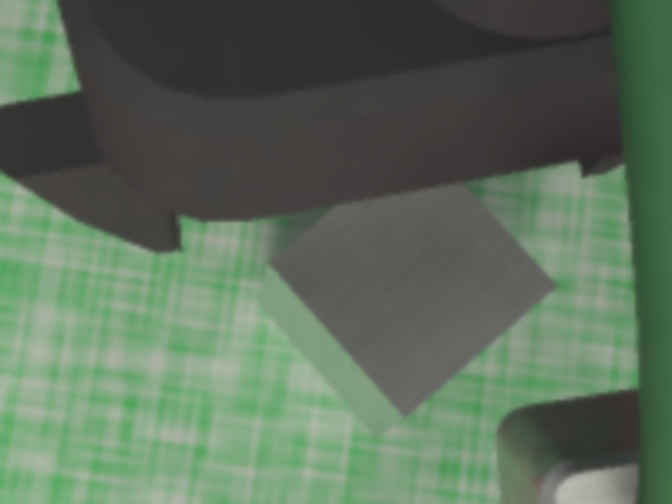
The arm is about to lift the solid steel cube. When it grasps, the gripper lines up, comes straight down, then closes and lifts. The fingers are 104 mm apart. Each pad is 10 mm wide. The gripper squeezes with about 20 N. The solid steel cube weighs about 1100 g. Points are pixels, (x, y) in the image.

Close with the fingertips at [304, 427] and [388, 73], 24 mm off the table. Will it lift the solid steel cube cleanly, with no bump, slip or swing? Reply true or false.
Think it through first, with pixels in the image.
Way in: clear.
The fingers overlap it by 28 mm from their tips.
They meet a corner or a slope.
That's too steep for friction to hold.
Answer: false
